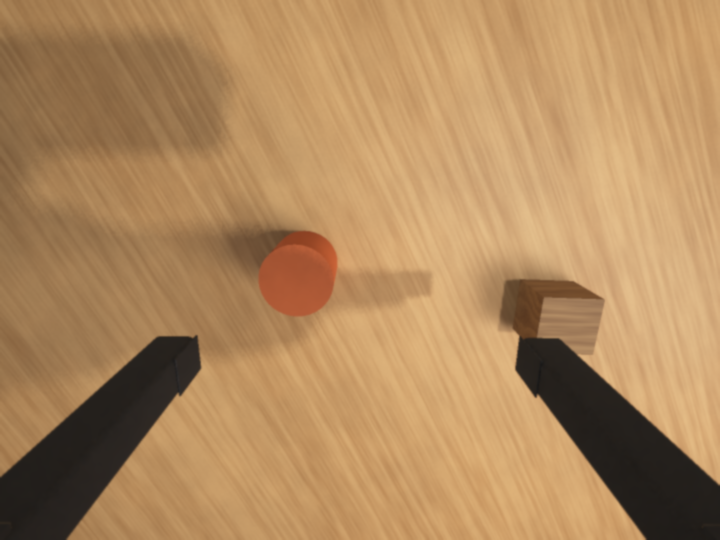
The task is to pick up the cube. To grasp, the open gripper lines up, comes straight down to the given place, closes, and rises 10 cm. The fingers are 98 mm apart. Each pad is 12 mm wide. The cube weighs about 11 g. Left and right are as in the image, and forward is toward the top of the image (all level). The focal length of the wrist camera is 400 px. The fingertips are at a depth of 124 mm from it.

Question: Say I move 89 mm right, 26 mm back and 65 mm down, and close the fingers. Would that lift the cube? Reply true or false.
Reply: true
